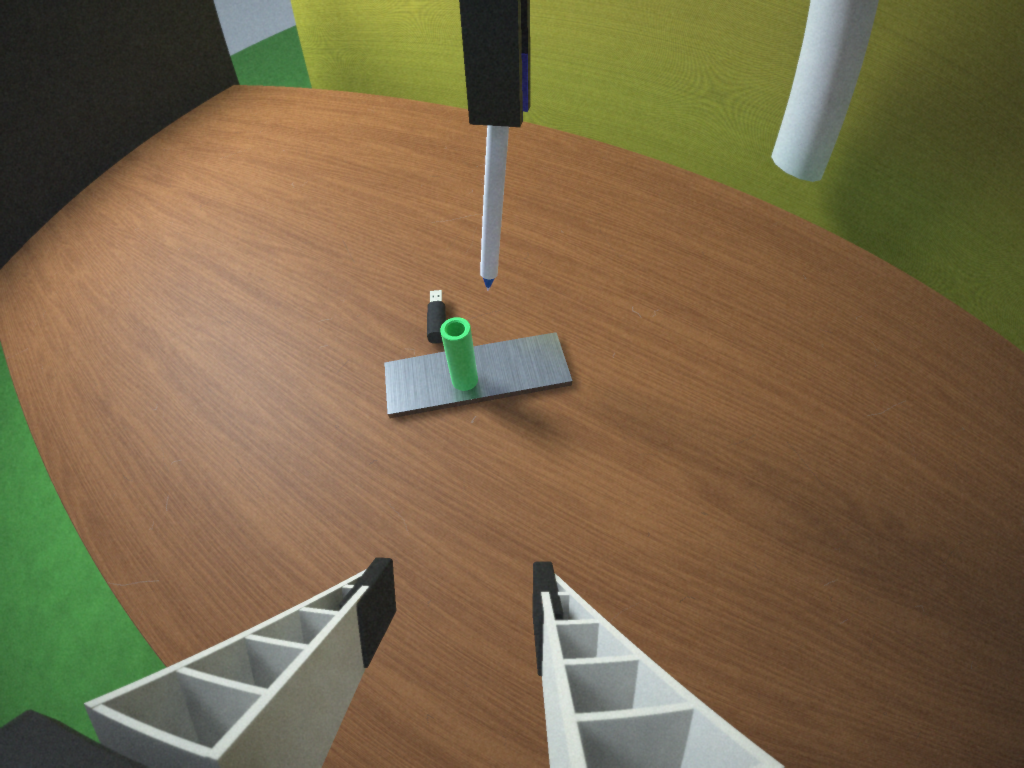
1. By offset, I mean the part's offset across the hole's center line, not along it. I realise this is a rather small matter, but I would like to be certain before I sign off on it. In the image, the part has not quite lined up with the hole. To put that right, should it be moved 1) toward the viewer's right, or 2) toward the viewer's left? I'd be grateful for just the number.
2
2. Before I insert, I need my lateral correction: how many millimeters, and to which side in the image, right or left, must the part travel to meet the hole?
19.8 mm, left
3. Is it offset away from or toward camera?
Away
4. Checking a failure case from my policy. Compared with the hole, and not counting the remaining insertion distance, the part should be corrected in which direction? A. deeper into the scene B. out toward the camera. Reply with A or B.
B
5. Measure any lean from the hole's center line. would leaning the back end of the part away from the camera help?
no
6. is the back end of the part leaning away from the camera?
yes
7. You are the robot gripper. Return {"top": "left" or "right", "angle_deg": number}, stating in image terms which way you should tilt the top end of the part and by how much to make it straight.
{"top": "left", "angle_deg": 6}
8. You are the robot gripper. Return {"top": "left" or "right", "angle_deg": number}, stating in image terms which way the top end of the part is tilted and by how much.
{"top": "right", "angle_deg": 6}
